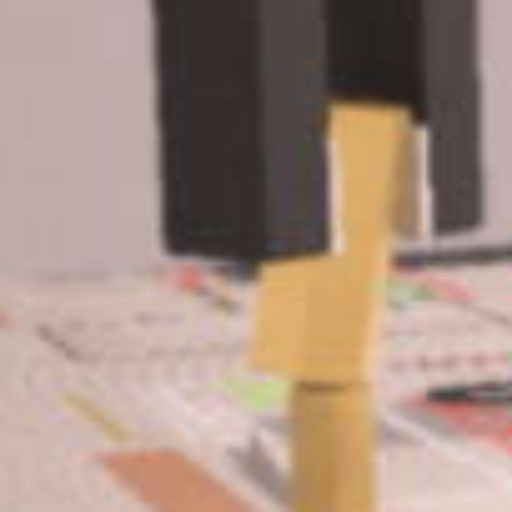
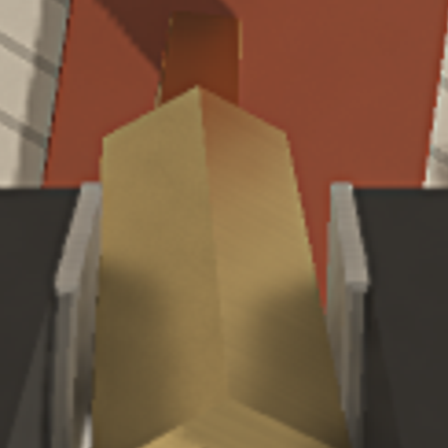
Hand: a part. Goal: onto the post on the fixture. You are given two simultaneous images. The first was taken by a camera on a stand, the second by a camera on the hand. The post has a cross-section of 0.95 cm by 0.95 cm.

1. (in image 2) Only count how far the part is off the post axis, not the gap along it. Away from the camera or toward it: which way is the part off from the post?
toward
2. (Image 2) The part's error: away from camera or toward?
Toward the camera.
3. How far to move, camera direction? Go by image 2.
4 mm away from the camera.
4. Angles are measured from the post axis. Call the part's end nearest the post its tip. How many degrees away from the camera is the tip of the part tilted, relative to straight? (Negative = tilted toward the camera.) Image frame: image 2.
-8°
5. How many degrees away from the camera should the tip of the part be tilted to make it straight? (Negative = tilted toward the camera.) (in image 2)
8°
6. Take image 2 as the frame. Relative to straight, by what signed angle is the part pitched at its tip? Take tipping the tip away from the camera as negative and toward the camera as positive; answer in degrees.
+8°
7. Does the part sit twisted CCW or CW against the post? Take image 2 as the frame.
It sits twisted 25° CW.
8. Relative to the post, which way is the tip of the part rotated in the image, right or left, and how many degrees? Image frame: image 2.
Left, 5 degrees
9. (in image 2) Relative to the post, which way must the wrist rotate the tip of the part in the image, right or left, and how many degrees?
Right, 5 degrees
